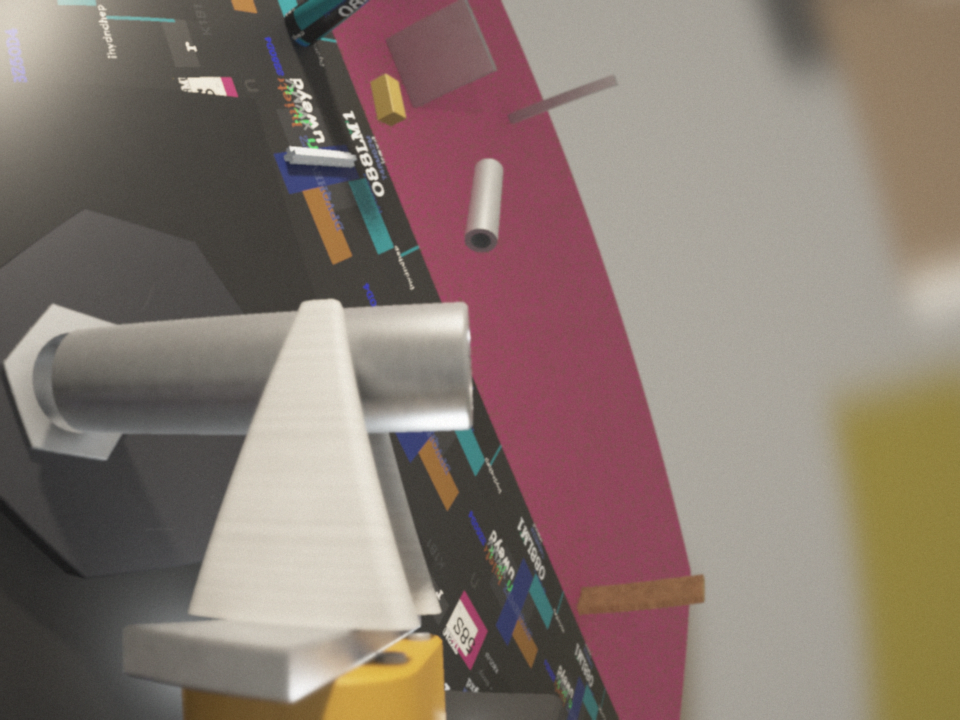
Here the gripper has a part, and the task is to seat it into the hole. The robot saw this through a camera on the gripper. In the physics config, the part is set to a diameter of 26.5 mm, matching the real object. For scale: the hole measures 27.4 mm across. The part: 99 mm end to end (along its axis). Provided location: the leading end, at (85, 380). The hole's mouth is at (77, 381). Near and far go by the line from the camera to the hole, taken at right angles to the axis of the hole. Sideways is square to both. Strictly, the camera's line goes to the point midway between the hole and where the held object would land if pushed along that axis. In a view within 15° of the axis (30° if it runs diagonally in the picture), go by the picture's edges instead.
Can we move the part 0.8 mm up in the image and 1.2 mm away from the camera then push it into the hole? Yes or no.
No. Tilt the part's tail end 20° up in the image and 21° toward the camera, pivoting on its leading end. Then make that move, and push it straight in.
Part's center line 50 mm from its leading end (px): (249, 374)
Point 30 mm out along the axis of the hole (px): (119, 356)
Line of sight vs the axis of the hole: 23°
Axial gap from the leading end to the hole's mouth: 8.1 mm
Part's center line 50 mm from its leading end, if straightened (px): (176, 328)
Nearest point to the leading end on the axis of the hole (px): (86, 375)
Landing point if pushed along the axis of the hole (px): (75, 386)
